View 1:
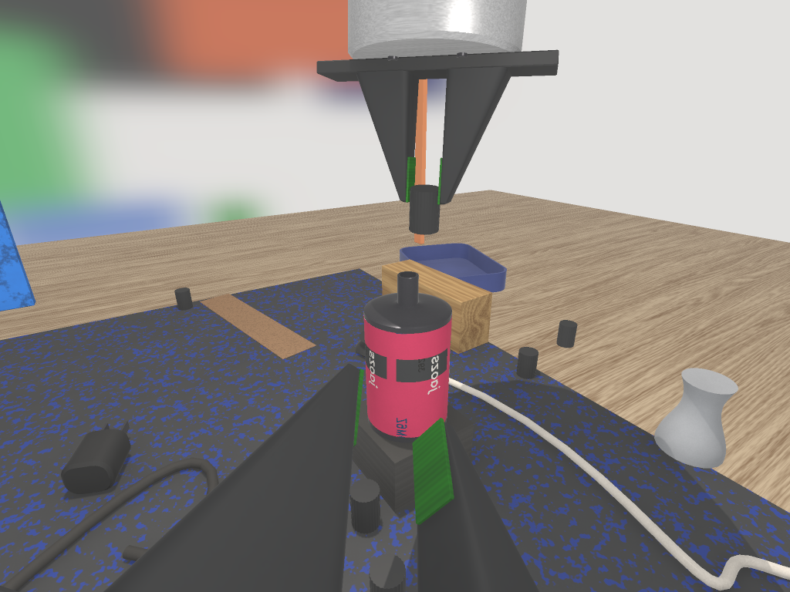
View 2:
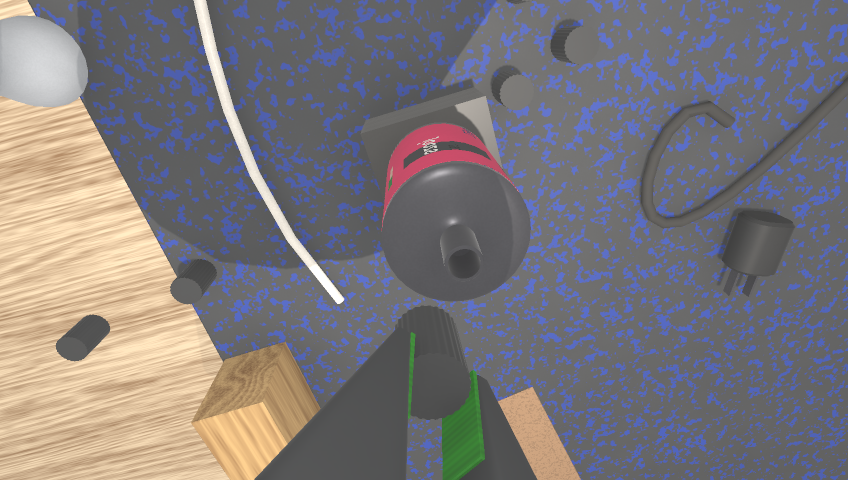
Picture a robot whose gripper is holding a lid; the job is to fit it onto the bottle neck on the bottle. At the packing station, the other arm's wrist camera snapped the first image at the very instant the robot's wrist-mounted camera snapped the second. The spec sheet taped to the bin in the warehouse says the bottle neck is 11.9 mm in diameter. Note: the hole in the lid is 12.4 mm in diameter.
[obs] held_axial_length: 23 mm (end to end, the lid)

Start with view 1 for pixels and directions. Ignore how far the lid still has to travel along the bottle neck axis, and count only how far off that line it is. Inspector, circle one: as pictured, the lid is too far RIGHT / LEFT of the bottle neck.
Right
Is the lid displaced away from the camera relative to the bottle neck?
Yes
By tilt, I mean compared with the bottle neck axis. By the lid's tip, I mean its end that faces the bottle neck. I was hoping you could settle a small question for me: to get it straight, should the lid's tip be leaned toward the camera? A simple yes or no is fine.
Yes
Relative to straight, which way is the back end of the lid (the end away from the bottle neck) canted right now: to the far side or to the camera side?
Camera side
